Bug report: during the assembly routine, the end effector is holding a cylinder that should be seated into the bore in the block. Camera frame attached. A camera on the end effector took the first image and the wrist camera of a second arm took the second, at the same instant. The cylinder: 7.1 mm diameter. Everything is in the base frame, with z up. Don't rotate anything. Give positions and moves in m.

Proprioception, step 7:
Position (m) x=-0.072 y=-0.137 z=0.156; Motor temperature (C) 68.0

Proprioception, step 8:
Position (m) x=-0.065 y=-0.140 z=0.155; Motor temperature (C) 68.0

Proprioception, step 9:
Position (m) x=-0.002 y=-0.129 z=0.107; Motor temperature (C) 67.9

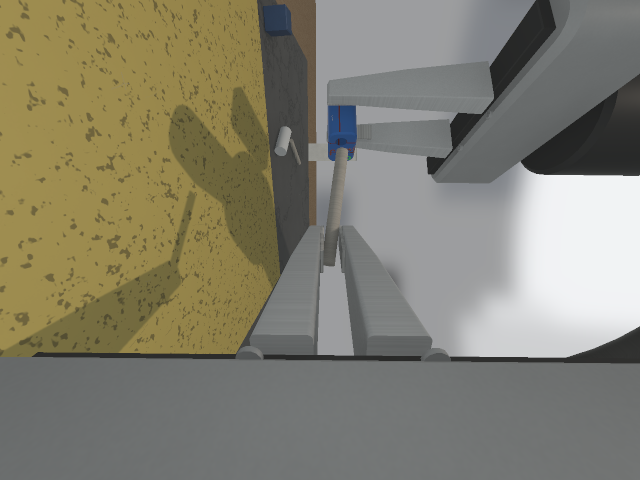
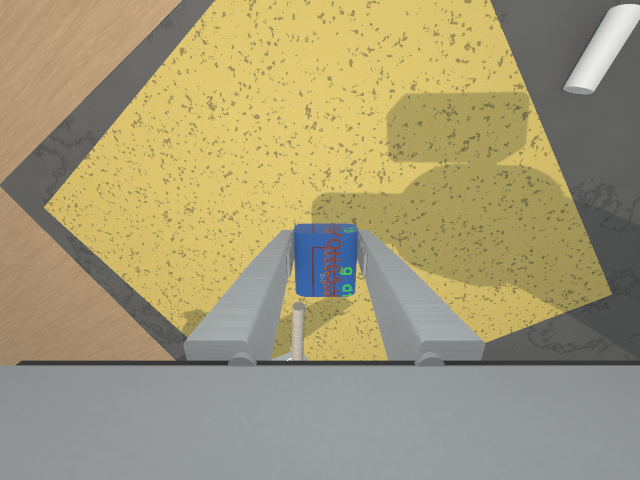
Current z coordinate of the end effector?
0.107
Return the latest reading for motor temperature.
67.9 C
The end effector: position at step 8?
x=-0.065 y=-0.140 z=0.155
